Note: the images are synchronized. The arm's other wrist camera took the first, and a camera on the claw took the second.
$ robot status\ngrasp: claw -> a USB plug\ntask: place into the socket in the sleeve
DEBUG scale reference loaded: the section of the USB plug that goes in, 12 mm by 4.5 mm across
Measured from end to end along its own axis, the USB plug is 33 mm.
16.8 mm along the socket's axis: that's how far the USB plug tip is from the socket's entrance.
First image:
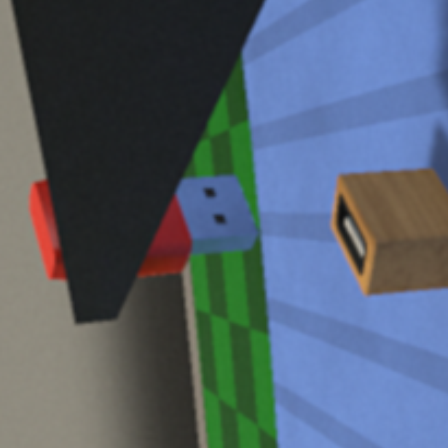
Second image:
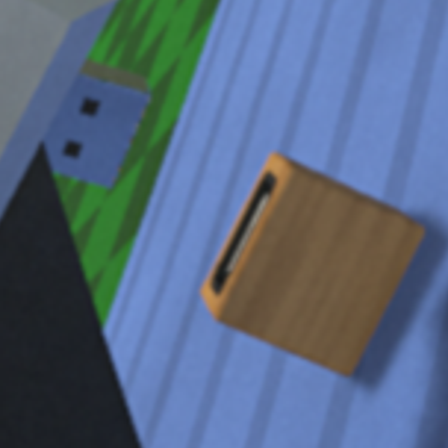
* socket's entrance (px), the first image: (350, 233)
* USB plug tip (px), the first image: (244, 211)
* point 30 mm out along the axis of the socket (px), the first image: (169, 250)
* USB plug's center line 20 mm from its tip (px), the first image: (125, 221)
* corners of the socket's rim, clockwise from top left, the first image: (340, 198), (365, 245), (360, 270), (337, 223)
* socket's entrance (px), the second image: (243, 232)
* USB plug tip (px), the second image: (129, 133)
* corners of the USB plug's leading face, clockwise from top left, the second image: (147, 76), (152, 95), (111, 189), (107, 169)
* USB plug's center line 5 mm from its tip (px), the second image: (85, 120)
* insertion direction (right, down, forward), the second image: [0.88, 0.45, 0.15]
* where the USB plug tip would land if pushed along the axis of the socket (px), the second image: (267, 198)
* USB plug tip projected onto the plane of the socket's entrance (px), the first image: (343, 203)
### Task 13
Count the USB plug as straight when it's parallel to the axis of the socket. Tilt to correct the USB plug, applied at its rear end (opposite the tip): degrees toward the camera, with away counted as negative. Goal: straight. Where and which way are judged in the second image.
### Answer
-6°
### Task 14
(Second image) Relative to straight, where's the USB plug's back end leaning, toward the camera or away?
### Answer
It's leaning toward the camera.
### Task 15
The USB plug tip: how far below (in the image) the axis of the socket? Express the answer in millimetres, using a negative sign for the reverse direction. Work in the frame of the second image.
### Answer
-4.6
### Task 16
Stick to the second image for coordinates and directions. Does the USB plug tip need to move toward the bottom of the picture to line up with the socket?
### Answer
yes
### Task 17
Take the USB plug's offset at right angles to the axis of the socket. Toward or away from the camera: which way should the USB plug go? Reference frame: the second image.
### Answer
Away from the camera
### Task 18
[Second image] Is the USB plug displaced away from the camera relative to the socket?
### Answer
No
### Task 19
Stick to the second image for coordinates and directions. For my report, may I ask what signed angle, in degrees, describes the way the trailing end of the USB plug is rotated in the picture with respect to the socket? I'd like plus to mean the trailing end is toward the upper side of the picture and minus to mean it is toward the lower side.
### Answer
-9°
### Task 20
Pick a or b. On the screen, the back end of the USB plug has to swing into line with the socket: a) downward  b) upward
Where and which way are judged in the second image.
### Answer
b
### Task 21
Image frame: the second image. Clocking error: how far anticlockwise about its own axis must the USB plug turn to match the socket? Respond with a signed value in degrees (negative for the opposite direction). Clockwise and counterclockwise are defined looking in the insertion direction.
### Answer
17
